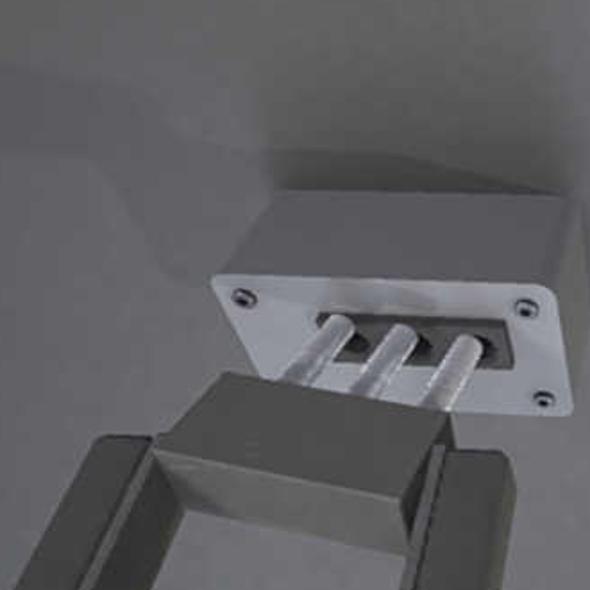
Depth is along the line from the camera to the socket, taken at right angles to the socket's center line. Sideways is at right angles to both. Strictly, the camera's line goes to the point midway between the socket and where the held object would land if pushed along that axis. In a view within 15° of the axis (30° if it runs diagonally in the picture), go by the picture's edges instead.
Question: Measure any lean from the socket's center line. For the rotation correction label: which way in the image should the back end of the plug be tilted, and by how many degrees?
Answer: Right, 9°

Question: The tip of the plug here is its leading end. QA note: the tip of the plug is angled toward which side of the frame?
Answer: Right

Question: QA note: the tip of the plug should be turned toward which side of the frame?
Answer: Left

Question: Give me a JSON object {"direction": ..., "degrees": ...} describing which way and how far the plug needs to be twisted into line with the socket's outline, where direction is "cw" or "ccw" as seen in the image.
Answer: {"direction": "ccw", "degrees": 3}

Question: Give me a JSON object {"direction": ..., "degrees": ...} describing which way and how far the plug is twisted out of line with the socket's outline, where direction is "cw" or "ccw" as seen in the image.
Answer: {"direction": "cw", "degrees": 3}

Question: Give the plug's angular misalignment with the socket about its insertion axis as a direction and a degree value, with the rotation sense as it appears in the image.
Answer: clockwise 3 deg

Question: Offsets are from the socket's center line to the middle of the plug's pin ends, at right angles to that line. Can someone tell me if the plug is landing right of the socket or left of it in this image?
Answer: It's landing left of it.

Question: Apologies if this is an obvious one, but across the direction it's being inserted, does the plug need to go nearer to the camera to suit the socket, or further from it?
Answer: further

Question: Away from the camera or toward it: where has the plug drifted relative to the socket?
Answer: Toward it

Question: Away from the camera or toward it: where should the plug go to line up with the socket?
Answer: Away from it
